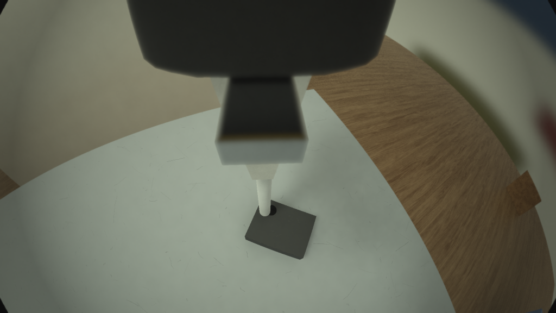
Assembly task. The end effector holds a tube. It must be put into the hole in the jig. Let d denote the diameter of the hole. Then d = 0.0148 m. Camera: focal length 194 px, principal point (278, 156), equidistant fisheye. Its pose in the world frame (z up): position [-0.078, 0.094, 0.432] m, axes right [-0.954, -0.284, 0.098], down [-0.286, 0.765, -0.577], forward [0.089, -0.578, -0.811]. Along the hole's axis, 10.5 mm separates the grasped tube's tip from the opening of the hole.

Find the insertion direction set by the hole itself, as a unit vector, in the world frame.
[0.00, 0.00, -1.00]
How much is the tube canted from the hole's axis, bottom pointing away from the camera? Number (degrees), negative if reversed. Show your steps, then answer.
If it were straight, the tube would be seen about 19° from end-on
It's seen about 19° from end-on
Its top leans 19 - 19 = 0°
Answer: 0
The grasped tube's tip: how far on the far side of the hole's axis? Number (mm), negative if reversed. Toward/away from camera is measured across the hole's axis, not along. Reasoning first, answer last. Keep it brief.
Bottom at (264, 211), hole at (271, 210)
Gap along the axis ≈ 10.5 mm
Pushed straight in, it lands at (264, 213)
Its miss has a component of 4.7 px towards the camera
Scale that way ≈ 0.73 px/mm
Offset = 4.7 / 0.73 = 6.4 mm
Answer: -6.4
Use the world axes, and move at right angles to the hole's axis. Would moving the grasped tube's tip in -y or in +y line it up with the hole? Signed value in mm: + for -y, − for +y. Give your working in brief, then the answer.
Move right ≈ 7.4 mm, along [-0.99, -0.16, 0.00]
Move away from the camera ≈ 6.5 mm, along [0.16, -0.99, 0.00]
y: 7.4 × -0.16 + 6.5 × -0.99 = -7.6 mm
Answer: 7.6
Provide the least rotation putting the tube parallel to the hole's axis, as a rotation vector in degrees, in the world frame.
[1, -2, 0]
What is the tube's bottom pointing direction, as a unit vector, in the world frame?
[-0.04, -0.03, -1.00]
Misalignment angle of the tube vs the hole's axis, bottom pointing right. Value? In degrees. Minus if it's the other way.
3
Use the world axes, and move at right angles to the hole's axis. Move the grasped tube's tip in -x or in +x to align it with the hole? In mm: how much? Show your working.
Move right ≈ 7.4 mm, along [-0.99, -0.16, 0.00]
Move away from the camera ≈ 6.5 mm, along [0.16, -0.99, 0.00]
x: 7.4 × -0.99 + 6.5 × 0.16 = -6.3 mm
Answer: -x, 6.3 mm
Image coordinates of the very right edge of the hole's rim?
(276, 211)
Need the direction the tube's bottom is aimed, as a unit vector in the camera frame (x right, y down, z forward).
[-0.05, 0.57, 0.82]
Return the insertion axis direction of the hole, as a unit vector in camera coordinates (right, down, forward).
[-0.10, 0.58, 0.81]
